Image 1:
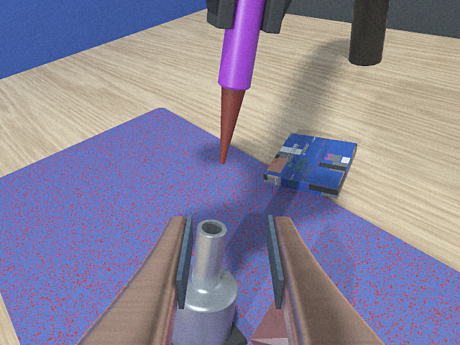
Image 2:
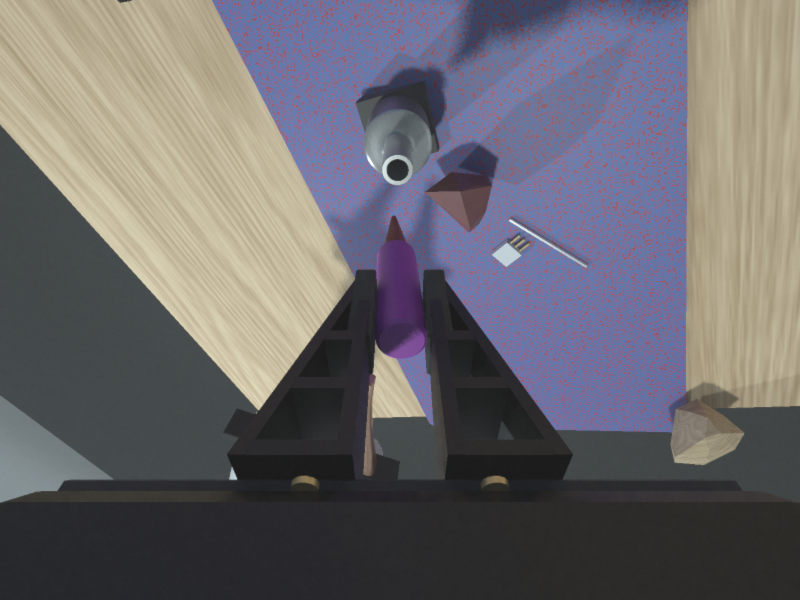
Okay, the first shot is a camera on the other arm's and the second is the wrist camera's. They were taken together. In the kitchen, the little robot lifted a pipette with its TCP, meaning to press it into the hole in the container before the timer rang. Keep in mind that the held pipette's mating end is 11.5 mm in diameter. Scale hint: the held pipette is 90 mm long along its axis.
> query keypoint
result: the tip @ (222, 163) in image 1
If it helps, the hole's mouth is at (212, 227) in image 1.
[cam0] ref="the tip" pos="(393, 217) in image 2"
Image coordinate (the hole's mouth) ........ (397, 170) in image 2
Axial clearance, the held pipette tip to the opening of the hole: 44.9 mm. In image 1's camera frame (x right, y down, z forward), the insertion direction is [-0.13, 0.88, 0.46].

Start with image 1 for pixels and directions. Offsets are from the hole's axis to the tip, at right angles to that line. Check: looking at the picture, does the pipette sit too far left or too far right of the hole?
Too far right
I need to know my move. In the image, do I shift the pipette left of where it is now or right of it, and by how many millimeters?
Left of it, 0.9 mm
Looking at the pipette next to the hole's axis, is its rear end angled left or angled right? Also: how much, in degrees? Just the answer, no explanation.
right, 1°
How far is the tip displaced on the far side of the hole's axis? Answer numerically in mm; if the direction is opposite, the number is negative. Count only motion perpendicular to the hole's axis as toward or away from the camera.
-6.5
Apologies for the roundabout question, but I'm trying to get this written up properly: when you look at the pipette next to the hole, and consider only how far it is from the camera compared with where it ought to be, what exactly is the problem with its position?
It's too close to the camera
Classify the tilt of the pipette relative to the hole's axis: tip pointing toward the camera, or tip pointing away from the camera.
toward
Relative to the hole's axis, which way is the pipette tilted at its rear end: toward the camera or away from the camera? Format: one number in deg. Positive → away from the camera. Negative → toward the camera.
3
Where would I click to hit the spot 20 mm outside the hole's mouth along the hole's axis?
(215, 198)
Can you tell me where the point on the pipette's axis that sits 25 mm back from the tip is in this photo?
(229, 115)
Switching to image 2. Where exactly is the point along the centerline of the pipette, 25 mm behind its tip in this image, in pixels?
(395, 241)
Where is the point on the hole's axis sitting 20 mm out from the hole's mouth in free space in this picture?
(397, 184)
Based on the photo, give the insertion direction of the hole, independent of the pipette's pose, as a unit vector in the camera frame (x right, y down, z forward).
[0.00, -0.59, 0.81]
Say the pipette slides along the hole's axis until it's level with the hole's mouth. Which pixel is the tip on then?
(394, 181)
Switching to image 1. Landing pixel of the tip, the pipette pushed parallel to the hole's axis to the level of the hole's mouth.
(212, 234)
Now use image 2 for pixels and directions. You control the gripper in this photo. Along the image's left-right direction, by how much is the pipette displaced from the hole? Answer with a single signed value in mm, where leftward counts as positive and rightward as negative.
+1.4 mm
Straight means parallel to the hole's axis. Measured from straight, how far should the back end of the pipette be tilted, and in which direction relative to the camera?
3°, away from the camera
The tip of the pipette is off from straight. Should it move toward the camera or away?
toward
